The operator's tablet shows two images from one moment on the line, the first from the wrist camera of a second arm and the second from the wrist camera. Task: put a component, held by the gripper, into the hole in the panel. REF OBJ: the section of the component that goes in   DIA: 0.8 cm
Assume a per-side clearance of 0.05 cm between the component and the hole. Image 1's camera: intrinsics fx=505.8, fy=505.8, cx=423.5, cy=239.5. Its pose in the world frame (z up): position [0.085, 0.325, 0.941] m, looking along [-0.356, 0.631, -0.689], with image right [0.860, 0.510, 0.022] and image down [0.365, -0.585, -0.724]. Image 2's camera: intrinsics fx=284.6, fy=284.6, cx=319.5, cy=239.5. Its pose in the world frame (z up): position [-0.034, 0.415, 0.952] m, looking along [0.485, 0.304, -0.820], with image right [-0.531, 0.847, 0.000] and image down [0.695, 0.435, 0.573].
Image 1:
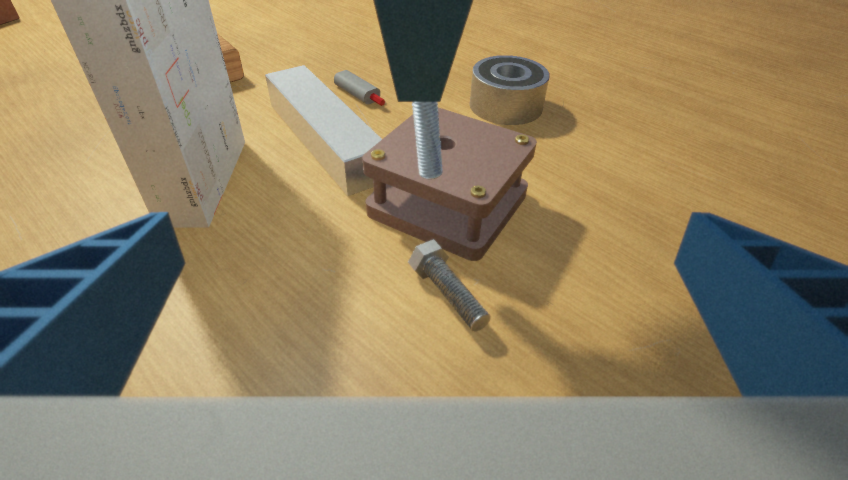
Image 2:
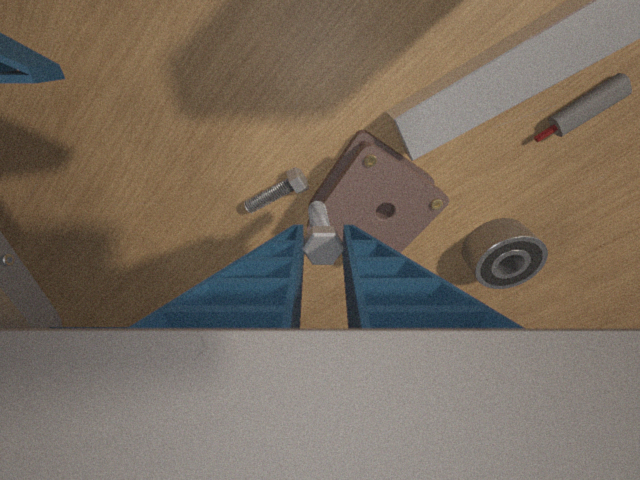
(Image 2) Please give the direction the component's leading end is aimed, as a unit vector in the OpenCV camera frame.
[-0.07, -0.48, 0.87]
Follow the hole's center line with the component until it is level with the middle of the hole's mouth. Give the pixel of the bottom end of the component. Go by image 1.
(430, 194)
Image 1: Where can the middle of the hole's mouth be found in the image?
(444, 142)
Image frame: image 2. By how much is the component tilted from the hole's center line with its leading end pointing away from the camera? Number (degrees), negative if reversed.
5
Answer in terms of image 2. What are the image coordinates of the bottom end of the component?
(317, 208)
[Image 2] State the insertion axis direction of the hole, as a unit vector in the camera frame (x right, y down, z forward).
[0.00, -0.57, 0.82]
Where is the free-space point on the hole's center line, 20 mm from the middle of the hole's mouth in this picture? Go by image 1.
(446, 95)
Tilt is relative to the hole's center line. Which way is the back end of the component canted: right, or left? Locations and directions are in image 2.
It's canted right.
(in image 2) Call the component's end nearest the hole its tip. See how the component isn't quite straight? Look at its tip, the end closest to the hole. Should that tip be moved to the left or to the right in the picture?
Right
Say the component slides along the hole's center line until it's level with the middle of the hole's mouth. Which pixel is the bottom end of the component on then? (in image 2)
(317, 199)
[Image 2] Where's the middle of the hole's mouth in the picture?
(385, 211)
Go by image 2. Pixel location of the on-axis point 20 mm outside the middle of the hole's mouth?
(394, 235)
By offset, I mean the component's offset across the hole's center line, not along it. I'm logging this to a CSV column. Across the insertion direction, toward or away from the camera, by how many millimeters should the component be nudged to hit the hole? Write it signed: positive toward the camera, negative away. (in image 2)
-13.9
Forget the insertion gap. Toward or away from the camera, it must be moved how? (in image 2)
Away from the camera
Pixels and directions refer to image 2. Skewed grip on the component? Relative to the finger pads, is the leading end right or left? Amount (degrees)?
Left, 4°
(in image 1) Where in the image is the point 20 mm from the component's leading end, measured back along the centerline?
(426, 118)
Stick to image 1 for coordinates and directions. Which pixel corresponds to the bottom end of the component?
(431, 173)
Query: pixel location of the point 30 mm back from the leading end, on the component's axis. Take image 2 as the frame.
(322, 241)
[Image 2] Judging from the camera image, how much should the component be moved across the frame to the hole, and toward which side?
30.5 mm toward the right
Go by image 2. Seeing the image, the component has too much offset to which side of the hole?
The left
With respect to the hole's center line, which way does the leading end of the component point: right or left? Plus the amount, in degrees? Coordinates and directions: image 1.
Right, 6°
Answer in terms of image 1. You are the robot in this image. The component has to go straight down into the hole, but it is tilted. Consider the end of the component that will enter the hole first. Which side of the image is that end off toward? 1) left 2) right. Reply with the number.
2
